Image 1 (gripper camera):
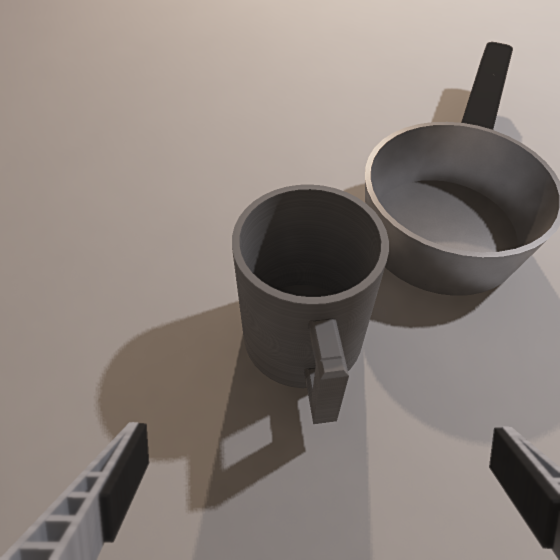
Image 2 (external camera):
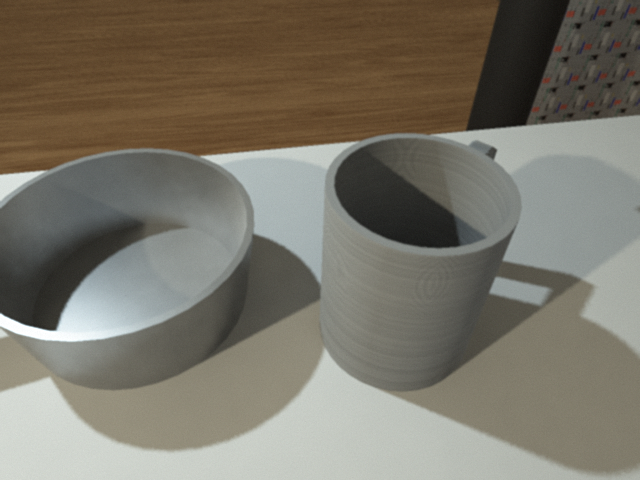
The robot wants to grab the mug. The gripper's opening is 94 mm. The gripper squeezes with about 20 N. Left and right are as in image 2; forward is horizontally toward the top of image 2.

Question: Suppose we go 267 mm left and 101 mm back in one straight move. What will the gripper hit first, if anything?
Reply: Nothing
